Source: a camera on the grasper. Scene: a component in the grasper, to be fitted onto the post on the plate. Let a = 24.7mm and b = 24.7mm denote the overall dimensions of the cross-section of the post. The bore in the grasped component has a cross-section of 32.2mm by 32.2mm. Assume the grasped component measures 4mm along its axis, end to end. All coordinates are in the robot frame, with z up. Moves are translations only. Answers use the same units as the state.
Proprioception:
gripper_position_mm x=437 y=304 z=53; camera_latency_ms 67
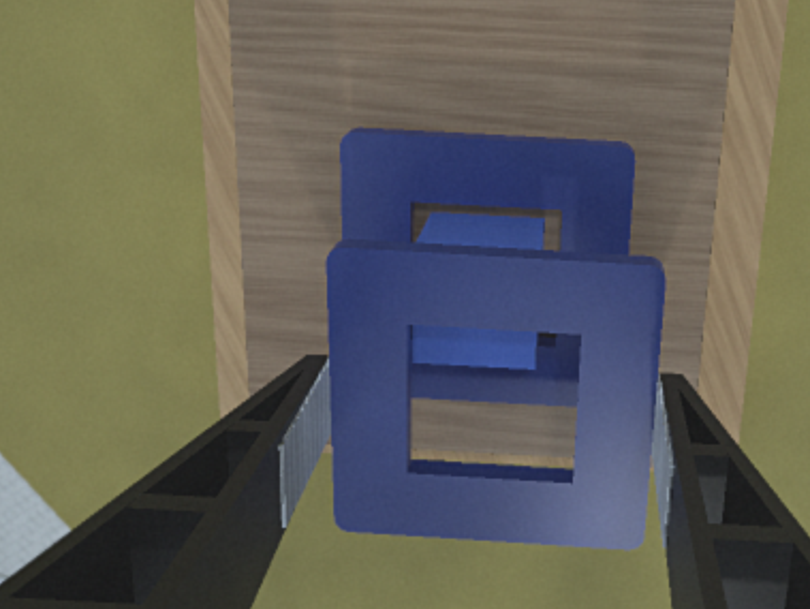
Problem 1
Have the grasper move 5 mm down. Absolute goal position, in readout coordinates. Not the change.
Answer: x=437 y=304 z=48
